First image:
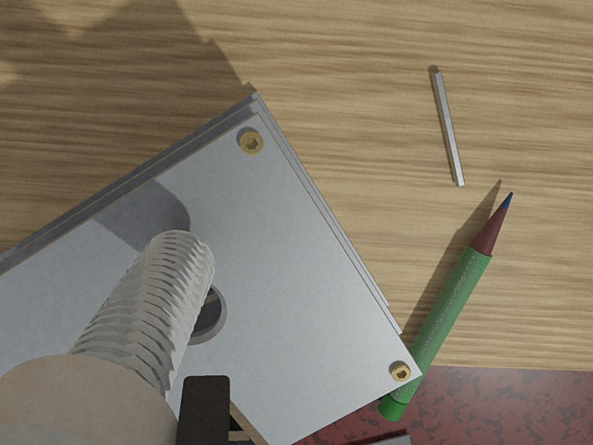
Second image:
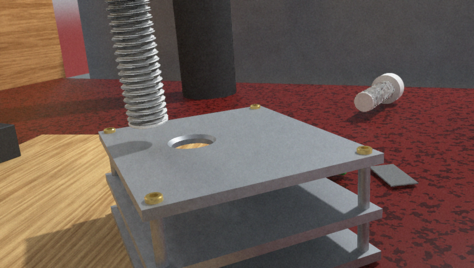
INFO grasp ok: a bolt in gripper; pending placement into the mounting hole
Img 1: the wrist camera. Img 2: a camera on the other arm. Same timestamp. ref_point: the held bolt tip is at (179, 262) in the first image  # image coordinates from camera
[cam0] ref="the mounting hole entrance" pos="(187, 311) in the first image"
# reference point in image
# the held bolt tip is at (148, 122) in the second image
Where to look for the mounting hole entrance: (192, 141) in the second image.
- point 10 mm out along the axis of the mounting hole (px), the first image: (183, 329)

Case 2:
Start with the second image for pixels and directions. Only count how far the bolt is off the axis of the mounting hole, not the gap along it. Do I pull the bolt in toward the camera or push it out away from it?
Pull it in toward the camera, 6.8 mm.

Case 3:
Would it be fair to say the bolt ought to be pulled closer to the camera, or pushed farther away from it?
pulled
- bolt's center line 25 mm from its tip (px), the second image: (139, 72)

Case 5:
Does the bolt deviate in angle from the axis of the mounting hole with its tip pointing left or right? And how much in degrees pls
2° right

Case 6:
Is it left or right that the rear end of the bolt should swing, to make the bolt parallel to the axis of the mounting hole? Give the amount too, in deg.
2° right
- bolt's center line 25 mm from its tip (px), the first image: (153, 309)

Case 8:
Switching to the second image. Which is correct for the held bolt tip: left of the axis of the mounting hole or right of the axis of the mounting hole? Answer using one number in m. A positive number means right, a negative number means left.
-0.0197

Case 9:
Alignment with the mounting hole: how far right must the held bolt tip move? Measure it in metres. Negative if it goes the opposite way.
+0.0197

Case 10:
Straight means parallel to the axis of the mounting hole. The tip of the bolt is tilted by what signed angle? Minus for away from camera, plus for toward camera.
-5°

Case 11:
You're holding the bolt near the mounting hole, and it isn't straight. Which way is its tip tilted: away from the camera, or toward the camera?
away
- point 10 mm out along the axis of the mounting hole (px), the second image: (190, 121)
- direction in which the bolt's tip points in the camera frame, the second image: [0.09, 0.92, 0.38]
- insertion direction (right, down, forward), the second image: [0.07, 0.96, 0.29]
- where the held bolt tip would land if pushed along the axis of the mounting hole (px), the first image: (183, 247)
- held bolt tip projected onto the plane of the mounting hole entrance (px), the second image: (151, 141)
